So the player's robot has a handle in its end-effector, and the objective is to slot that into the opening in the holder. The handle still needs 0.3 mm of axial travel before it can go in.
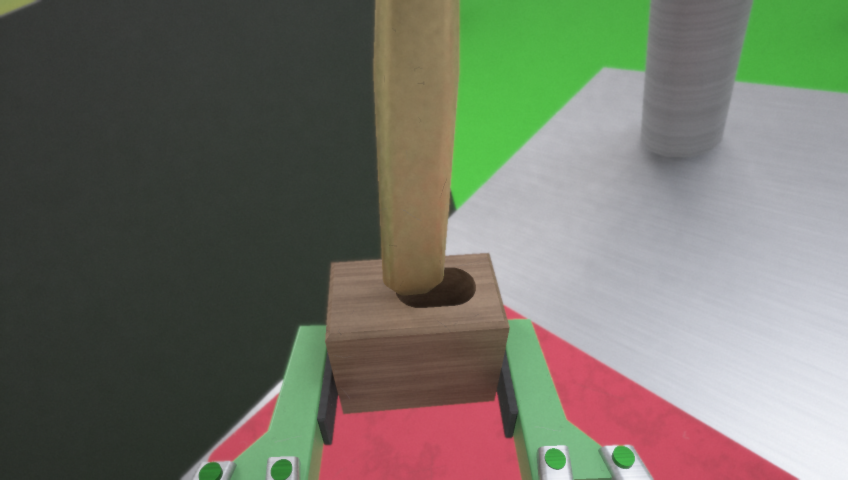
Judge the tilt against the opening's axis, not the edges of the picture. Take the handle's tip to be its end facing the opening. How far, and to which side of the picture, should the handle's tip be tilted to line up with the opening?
2° to the right
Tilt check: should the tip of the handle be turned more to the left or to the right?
right
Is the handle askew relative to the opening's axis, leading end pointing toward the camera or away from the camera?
Toward
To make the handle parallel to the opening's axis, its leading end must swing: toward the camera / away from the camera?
Away
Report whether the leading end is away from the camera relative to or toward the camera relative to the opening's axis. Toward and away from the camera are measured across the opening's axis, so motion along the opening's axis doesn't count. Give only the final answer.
Toward
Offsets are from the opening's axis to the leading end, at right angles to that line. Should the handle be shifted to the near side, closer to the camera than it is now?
No
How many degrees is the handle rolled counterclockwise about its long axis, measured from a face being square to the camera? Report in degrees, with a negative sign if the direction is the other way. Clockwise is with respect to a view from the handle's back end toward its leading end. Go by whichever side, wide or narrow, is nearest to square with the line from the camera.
9
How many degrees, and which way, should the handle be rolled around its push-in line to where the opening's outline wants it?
4° clockwise.
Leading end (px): (413, 287)
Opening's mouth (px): (435, 286)
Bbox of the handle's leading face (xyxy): [395, 280, 430, 295]
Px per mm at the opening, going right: 3.9
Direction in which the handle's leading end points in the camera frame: [-0.03, 0.75, 0.66]
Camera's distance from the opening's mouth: 12.0 cm
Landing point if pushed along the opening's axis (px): (413, 288)
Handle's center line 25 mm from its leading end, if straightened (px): (411, 211)
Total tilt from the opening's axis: 2 degrees
